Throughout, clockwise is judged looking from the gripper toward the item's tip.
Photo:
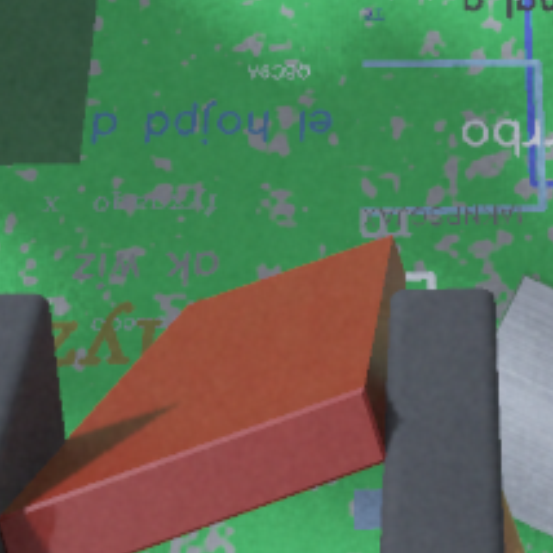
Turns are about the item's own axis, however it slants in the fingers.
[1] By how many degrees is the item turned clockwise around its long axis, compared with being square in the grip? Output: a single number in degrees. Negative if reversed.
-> -18.7
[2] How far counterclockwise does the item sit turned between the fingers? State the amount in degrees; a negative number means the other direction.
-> 18.7
